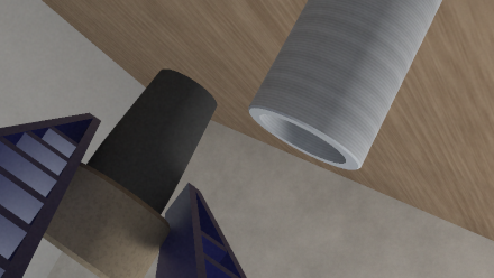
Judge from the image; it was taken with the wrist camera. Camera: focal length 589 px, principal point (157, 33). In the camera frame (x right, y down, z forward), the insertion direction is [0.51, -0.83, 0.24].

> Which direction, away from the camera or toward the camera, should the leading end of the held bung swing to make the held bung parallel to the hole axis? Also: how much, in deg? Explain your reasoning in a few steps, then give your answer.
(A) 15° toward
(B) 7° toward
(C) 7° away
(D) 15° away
If it were straight, the held bung would be seen about 79° from end-on
It's seen about 72° from end-on
Its rear end leans 79 - 72 = 7° toward the camera, so its leading end points away from the camera
Final answer: B

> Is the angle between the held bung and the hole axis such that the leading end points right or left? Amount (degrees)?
Right, 2°

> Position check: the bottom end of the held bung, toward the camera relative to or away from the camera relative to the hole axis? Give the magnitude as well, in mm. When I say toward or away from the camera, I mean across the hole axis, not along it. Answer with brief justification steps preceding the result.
Leading end at (188, 89), hole at (301, 139)
Gap along the axis ≈ 1.1 mm
Pushed straight in, it lands at (190, 85)
Its miss has a component of 7.7 px away from the camera
Scale that way ≈ 0.91 px/mm
Offset = 7.7 / 0.91 = 8.5 mm
Final answer: Away, 8.5 mm

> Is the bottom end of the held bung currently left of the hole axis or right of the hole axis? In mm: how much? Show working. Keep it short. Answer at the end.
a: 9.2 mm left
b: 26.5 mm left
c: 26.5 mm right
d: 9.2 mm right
Leading end at (188, 89), hole at (301, 139)
Gap along the axis ≈ 1.1 mm
Pushed straight in, it lands at (190, 85)
Its miss has a component of 123.1 px left
Scale that way ≈ 4.64 px/mm
Offset = 123.1 / 4.64 = 26.5 mm
Final answer: b

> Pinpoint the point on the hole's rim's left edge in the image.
(260, 115)

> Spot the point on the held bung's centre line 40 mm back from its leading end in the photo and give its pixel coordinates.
(87, 244)

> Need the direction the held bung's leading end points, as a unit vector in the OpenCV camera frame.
[0.54, -0.77, 0.35]

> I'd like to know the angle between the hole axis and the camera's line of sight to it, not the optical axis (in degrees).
78°

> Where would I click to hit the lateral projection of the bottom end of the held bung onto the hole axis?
(299, 143)
